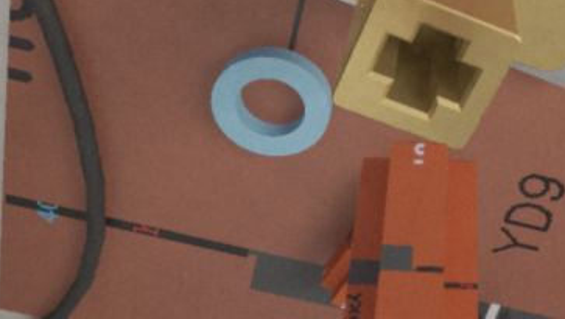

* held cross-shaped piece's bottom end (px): (420, 171)
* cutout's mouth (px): (424, 72)
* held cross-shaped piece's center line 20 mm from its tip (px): (412, 301)
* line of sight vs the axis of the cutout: 33°
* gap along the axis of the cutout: 0.026 m
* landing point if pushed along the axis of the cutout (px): (427, 80)
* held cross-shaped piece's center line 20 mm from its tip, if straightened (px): (412, 272)
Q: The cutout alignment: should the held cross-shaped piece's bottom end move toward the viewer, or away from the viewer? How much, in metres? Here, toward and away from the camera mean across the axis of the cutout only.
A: toward, 0.002 m
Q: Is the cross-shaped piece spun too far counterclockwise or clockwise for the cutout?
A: Counterclockwise
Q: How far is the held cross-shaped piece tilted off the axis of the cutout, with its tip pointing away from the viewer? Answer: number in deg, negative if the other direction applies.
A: -19
